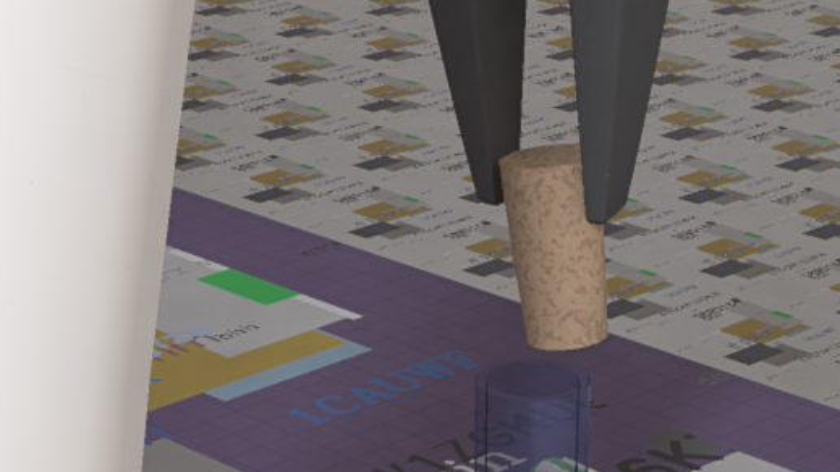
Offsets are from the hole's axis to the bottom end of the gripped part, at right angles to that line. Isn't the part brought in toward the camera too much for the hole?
Yes
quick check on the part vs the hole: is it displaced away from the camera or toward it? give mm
toward the camera, 4 mm
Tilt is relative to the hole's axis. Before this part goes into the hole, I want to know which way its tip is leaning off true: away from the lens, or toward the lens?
Toward the lens
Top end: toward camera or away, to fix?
toward
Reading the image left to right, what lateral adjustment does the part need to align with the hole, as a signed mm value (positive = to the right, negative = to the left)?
-8 mm
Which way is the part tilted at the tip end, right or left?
Right
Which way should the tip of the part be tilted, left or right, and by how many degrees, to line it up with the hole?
Left, 7 degrees
